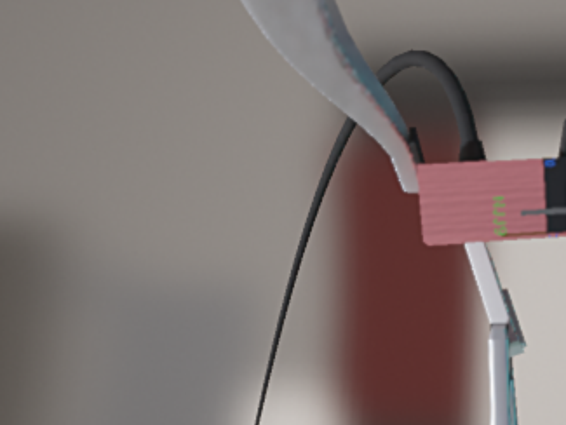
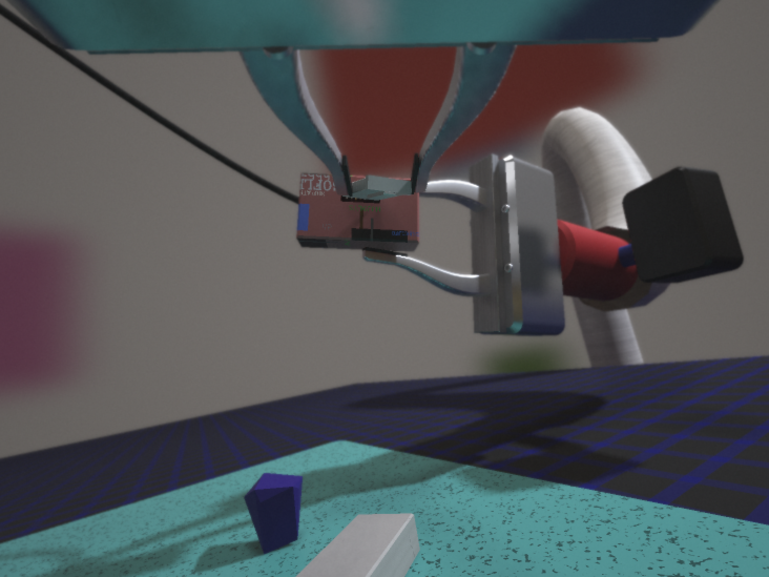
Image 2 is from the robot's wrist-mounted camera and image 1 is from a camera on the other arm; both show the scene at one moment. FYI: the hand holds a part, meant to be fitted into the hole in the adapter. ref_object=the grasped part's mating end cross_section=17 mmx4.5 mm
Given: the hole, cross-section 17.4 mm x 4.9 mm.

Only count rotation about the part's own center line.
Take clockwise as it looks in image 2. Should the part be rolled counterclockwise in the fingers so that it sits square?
Yes
